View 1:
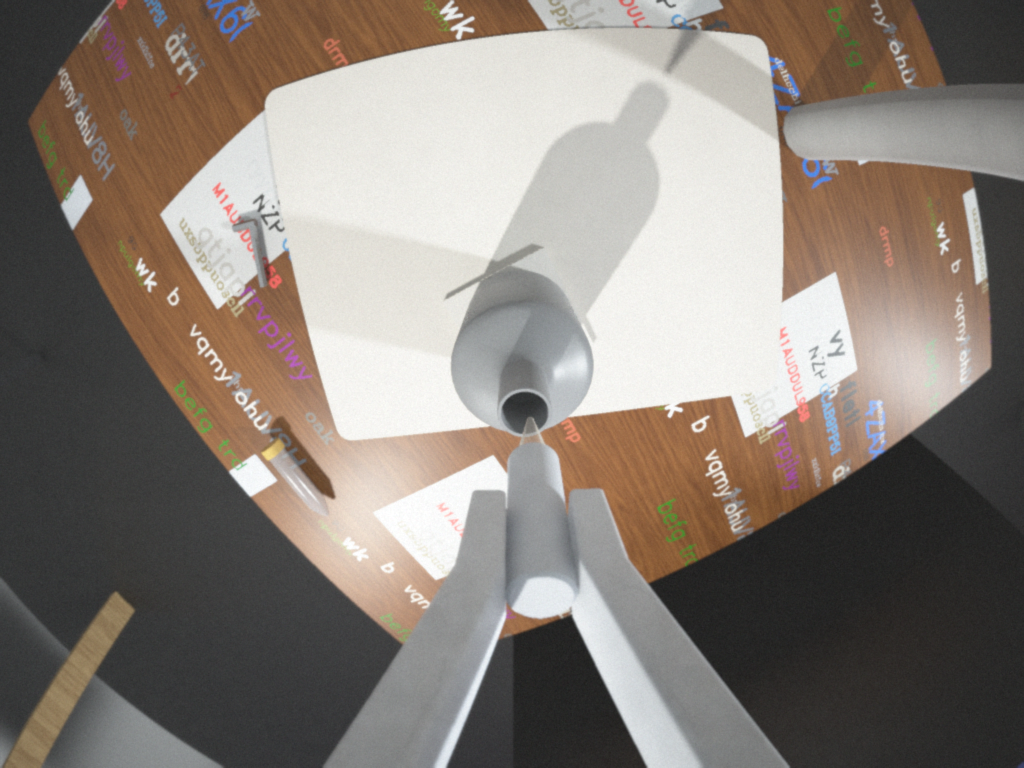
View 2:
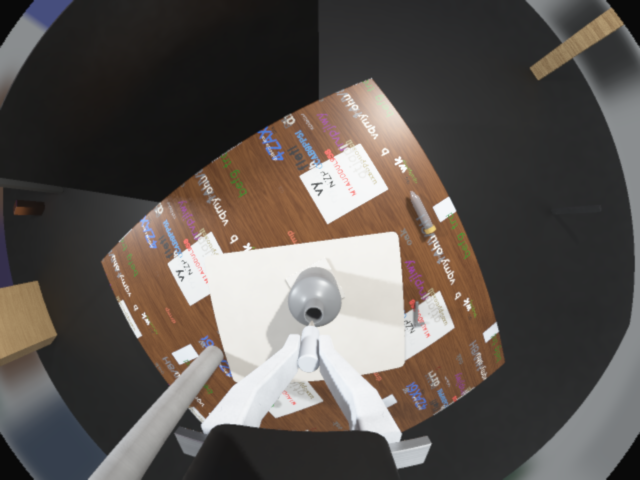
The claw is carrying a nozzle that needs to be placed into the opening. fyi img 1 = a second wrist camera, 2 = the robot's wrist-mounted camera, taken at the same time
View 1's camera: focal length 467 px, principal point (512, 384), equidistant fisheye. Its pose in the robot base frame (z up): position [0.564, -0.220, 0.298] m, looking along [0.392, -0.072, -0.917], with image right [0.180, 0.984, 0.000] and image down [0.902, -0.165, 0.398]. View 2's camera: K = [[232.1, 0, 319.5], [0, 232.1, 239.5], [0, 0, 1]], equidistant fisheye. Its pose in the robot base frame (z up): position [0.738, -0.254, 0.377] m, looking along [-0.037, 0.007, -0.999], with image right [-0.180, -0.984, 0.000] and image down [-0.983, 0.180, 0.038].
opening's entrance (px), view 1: (524, 413)
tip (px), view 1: (530, 419)
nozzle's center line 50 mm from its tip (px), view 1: (535, 502)
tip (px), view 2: (311, 321)
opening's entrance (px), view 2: (313, 315)
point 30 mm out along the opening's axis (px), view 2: (312, 325)
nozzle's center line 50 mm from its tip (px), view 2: (310, 342)
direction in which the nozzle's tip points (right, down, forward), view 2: [0.00, -0.04, 1.00]
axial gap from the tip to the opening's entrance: 11.3 mm
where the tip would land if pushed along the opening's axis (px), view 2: (312, 317)
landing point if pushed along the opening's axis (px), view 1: (529, 406)

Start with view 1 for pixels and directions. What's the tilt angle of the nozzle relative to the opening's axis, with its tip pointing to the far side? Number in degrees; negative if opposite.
0

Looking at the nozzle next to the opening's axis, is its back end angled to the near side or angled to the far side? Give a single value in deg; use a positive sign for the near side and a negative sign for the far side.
0

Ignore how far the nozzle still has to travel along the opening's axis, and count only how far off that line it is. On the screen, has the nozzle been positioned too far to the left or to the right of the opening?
It has been positioned too far to the right.

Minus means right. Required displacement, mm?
2.0 mm

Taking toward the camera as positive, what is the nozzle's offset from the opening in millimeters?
3.0 mm

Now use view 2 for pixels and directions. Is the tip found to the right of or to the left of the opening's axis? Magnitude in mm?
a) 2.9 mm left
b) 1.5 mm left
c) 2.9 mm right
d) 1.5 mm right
b

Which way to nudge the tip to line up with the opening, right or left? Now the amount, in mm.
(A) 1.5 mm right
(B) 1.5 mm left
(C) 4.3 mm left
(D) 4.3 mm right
A
